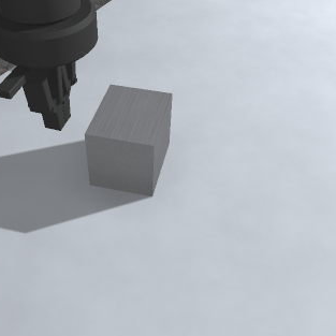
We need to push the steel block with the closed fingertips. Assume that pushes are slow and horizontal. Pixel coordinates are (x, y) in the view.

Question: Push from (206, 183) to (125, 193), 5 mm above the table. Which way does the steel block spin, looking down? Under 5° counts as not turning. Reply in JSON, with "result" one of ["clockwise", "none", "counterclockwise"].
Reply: {"result": "clockwise"}
